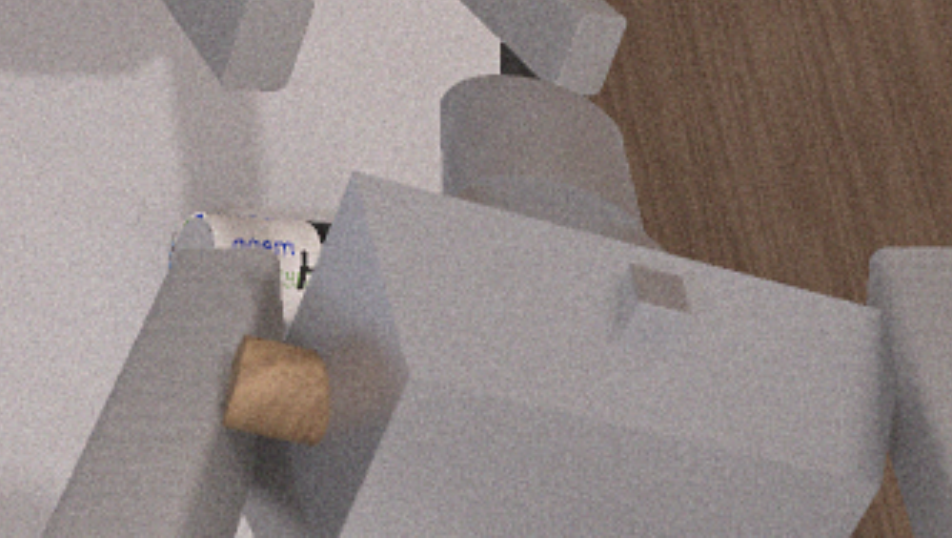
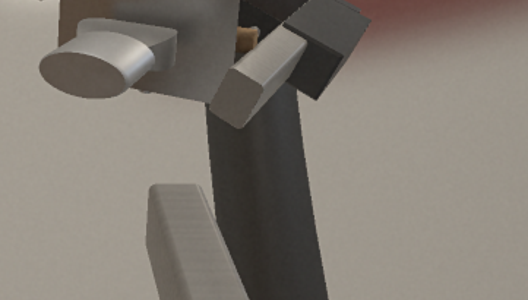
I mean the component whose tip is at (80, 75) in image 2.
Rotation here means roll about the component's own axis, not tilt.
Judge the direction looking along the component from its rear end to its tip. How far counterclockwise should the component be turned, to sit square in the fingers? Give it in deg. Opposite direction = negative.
22
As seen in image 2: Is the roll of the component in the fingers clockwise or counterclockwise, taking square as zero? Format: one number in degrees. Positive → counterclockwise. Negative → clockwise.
22
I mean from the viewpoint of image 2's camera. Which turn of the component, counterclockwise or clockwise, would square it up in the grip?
clockwise
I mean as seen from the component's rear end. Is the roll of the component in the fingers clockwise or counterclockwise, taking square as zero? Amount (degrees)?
22° clockwise
